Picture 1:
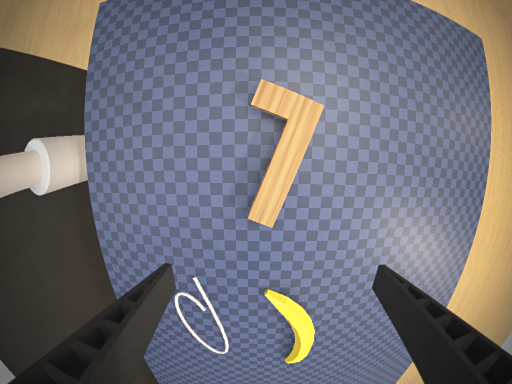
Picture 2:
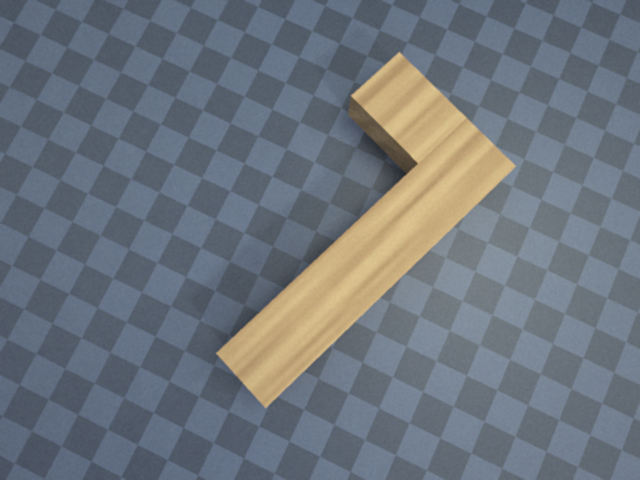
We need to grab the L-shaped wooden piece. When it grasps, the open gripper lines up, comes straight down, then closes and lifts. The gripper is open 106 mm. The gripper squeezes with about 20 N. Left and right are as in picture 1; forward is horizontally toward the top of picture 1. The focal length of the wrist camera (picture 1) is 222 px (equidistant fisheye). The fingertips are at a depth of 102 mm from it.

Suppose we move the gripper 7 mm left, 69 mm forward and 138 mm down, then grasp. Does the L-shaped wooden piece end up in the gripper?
Yes.

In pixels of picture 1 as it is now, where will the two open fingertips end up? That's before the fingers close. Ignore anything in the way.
(211, 137) and (313, 139)
